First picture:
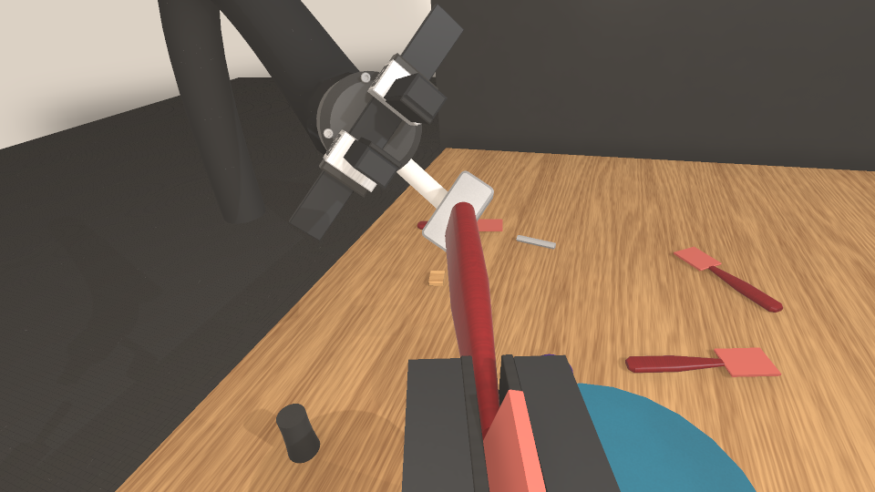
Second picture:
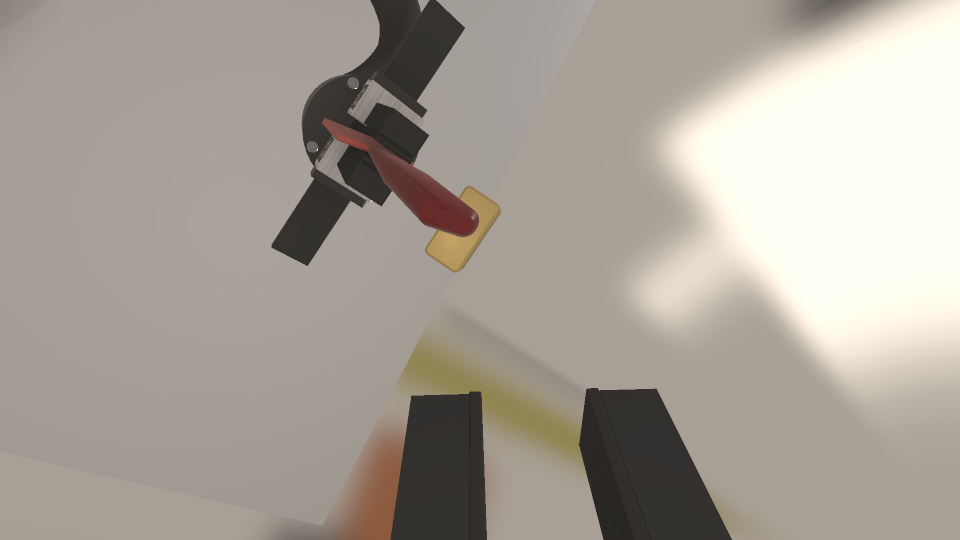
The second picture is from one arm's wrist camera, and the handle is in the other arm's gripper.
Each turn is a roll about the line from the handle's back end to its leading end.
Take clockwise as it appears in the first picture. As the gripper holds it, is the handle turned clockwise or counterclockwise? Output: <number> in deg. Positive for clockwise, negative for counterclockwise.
13.2
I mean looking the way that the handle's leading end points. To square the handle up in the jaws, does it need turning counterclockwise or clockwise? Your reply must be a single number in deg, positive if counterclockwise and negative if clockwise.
13.2
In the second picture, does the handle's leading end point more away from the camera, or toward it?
Toward
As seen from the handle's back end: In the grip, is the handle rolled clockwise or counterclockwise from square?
Clockwise
